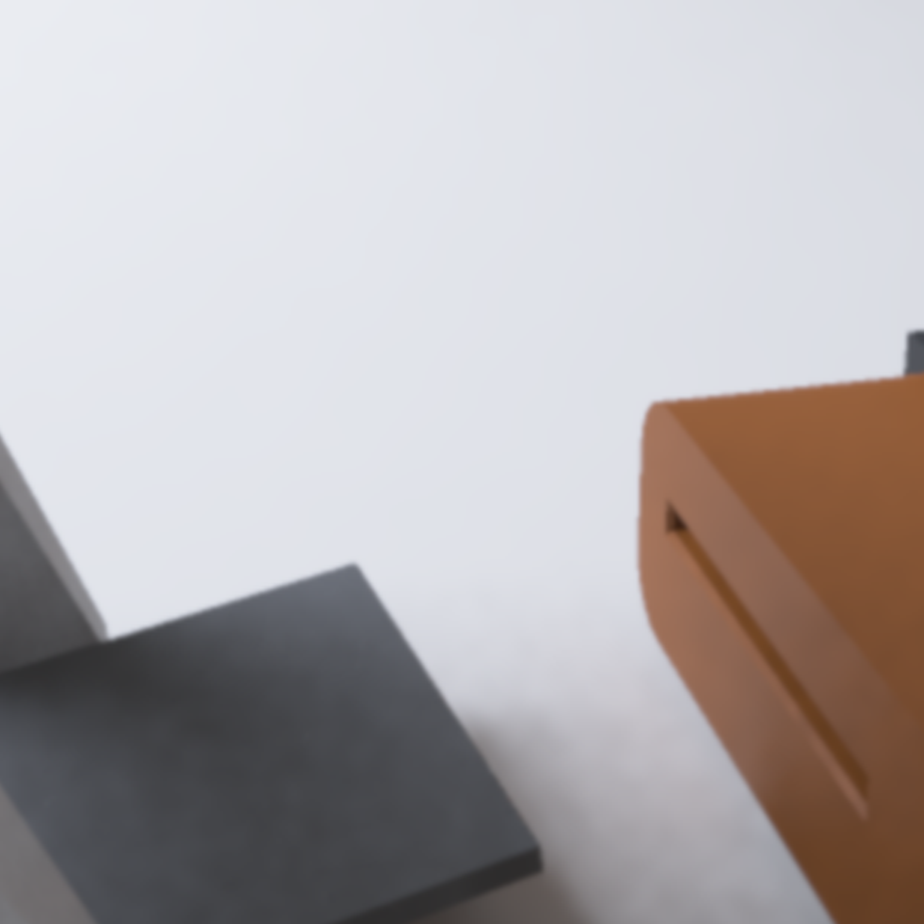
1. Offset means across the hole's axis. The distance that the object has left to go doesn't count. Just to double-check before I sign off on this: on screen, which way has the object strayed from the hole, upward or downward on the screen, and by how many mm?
Downward, 1.1 mm
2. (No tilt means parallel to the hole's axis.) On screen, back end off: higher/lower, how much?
Lower, 10°
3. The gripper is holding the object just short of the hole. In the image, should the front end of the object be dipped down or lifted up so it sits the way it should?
down
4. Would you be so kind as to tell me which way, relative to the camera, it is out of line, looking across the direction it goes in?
Away from the camera
